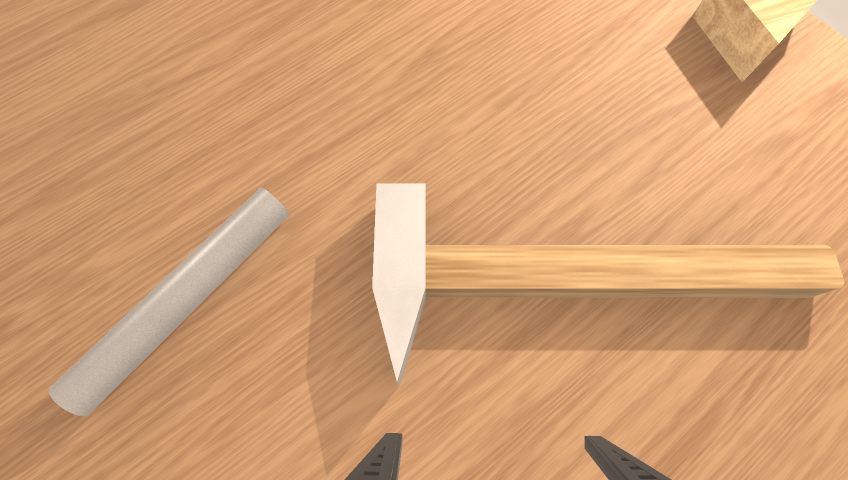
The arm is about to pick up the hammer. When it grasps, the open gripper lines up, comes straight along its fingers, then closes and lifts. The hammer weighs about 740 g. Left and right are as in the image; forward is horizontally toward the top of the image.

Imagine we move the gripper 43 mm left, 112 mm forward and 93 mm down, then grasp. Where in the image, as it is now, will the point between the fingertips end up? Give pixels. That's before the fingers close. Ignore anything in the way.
(392, 233)

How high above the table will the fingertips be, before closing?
24 mm

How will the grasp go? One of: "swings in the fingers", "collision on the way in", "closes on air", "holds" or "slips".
holds
